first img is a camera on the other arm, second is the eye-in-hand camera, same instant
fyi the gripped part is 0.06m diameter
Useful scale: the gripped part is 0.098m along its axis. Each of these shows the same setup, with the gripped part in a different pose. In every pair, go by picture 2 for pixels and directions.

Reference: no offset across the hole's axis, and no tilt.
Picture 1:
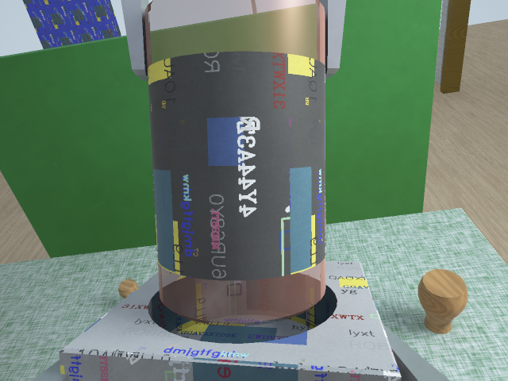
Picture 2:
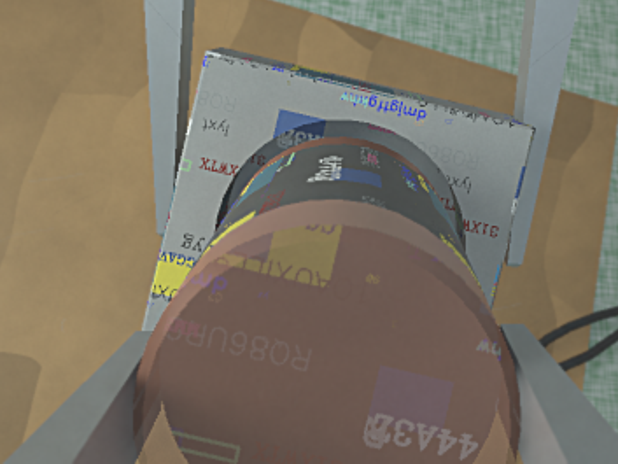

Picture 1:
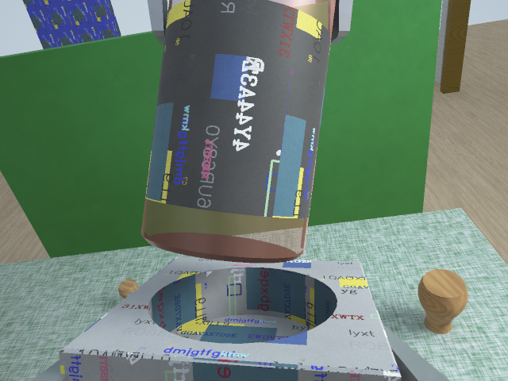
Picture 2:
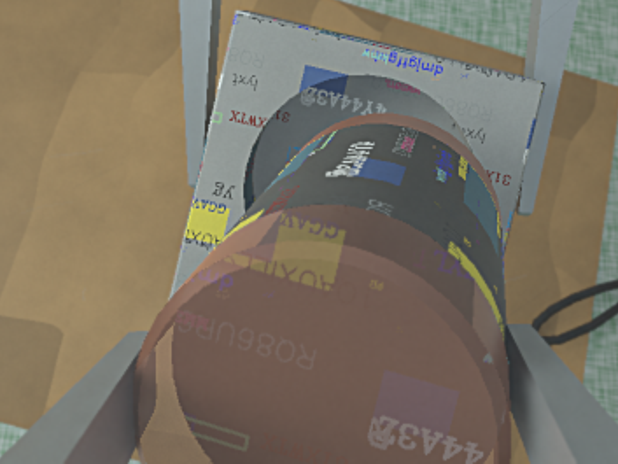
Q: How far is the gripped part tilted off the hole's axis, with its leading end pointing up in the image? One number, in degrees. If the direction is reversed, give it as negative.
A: 5

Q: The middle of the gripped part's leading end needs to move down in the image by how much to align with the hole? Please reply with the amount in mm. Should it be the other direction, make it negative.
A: -4.0
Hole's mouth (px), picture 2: (361, 192)
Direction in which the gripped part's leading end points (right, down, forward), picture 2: [0.15, -0.12, 0.98]

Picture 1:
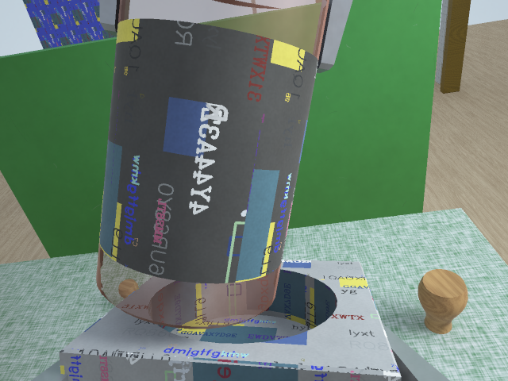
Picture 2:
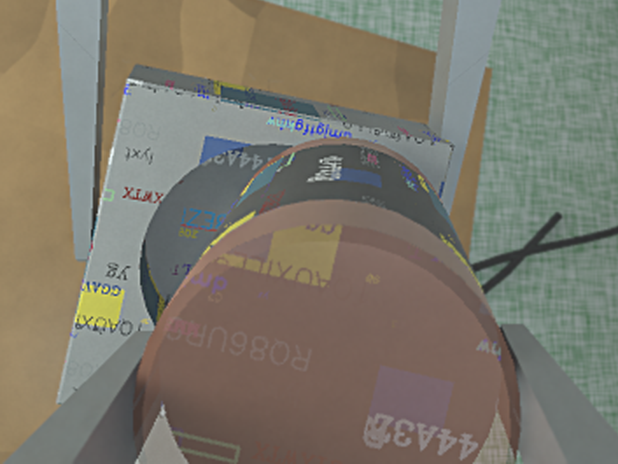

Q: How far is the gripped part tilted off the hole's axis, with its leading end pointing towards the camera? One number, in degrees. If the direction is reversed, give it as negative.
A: -8

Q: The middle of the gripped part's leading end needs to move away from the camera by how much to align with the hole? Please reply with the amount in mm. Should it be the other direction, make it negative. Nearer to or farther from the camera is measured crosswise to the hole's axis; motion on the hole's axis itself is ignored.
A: 1.7
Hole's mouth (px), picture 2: (266, 265)
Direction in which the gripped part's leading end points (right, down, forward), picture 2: [0.00, -0.03, 1.00]
